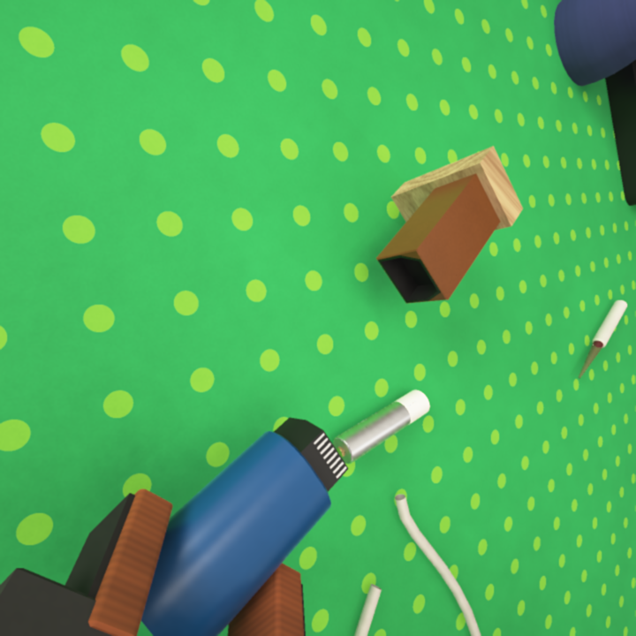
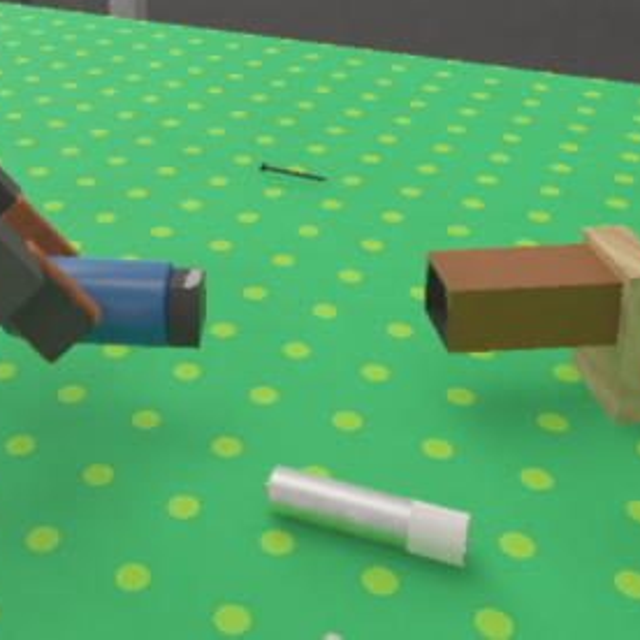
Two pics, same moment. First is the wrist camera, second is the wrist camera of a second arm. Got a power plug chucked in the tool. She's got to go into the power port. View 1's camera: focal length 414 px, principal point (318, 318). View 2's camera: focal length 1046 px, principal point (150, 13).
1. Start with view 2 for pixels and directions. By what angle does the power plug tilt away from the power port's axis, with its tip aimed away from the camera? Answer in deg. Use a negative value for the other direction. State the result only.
-9.4
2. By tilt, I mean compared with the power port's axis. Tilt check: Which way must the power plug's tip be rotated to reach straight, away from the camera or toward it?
The tip must be rotated 9.4° away from the camera.
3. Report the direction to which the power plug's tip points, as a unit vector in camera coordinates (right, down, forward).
[0.99, 0.00, -0.15]
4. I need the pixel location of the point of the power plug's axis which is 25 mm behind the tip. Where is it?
(105, 301)
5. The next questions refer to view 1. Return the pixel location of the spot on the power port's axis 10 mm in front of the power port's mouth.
(395, 299)
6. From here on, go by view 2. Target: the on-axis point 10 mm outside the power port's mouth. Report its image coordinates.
(398, 302)
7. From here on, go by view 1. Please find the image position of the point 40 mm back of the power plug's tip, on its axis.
(191, 576)
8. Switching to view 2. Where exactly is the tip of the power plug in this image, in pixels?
(202, 305)
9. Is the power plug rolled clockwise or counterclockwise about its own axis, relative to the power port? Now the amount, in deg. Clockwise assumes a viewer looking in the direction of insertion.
Counterclockwise, 6.4°
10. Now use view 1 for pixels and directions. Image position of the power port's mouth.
(410, 279)
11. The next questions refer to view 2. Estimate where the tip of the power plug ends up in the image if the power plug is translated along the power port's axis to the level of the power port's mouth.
(443, 293)
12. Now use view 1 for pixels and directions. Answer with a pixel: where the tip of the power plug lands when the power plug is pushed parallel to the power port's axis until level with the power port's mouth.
(430, 289)
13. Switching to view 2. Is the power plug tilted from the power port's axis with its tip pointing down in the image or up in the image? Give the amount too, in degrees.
Down, 5.2°
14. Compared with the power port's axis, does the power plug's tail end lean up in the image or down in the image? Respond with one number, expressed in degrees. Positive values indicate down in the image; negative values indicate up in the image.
-5.2
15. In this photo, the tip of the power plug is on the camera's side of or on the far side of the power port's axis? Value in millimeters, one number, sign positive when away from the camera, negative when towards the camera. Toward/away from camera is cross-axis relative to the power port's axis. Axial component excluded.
-7.2
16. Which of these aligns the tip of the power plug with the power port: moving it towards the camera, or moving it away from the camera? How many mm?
Away, 7.2 mm
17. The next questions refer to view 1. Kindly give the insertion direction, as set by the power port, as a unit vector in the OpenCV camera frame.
[0.58, -0.68, 0.44]
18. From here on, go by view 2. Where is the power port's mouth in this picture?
(436, 301)
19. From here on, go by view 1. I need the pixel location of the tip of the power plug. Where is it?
(320, 445)
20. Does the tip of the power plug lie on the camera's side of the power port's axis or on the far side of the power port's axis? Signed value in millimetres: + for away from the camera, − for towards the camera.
-1.5
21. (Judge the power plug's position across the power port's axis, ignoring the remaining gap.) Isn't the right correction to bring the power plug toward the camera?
No
